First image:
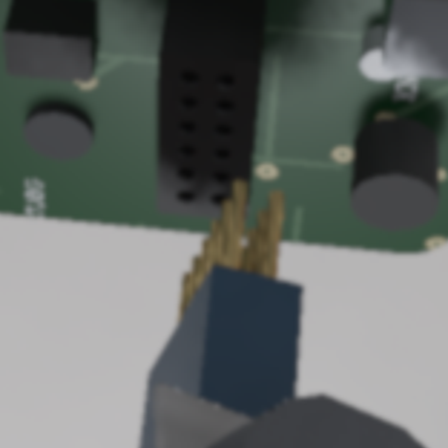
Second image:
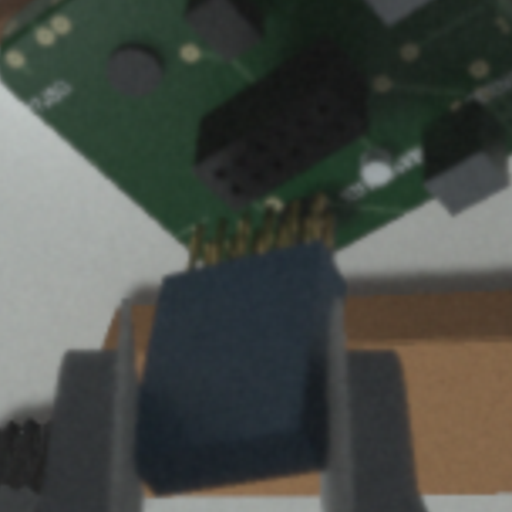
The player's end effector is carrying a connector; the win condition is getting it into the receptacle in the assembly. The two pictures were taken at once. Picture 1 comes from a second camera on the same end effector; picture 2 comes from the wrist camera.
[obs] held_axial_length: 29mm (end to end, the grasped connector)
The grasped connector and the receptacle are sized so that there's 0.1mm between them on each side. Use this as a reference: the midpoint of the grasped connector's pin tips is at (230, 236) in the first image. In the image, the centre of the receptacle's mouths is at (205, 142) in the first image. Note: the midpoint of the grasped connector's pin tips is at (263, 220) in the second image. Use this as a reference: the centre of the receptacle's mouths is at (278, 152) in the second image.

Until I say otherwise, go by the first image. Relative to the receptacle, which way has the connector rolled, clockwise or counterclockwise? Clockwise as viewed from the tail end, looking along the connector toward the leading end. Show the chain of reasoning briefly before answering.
Across its leading end, its midline runs from (206, 230) to (254, 242)
Matched to the receptacle, that would run from (205, 234) to (256, 239)
So it's rolled about 15° clockwise
=> clockwise

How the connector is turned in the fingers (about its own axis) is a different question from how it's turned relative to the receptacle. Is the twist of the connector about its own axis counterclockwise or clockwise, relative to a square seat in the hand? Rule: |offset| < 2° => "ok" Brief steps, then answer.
Across its leading end, its midline runs from (206, 230) to (254, 242)
Square in the fingers, that would run from (212, 225) to (249, 247)
So it's rolled about 26° counterclockwise
=> counterclockwise

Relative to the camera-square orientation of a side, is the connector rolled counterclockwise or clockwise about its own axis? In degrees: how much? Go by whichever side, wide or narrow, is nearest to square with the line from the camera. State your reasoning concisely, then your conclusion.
Across its leading end, its midline runs from (206, 230) to (254, 242)
Square to the camera, that would run from (205, 234) to (256, 239)
So it's rolled about 14° clockwise
=> clockwise, 14°

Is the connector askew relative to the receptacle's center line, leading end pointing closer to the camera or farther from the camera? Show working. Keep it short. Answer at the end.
Leading end at (230, 236)
10 mm back along its center line: (218, 363)
If it were straight, that would be at (217, 356)
The difference has a component of 7.8 px farther from the camera
At about 8.35 px/mm, that's 7.8 / 8.35 = 0.9 mm
Its tail end leans asin(0.9 / 10) = 5° that way, so its leading end points closer to the camera
=> closer

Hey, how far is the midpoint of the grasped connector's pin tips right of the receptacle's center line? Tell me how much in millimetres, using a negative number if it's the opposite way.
2.6

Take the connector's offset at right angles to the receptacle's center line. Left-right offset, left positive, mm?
-2.6 mm

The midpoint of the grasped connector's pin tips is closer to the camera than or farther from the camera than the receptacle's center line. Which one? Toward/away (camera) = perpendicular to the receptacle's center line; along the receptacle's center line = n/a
farther

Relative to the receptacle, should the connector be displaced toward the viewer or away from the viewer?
Toward the viewer
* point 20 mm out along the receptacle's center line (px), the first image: (174, 382)
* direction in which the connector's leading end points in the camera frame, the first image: [0.13, -0.81, 0.58]
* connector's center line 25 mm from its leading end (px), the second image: (229, 430)
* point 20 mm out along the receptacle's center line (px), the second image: (269, 297)
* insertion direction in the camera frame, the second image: [0.04, -0.72, 0.69]
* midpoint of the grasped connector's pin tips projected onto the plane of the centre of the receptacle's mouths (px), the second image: (266, 184)
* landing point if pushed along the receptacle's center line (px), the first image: (237, 177)

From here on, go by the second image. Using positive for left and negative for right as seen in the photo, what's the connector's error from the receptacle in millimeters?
+1.0 mm

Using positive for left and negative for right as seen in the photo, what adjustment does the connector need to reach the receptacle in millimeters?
-1.0 mm
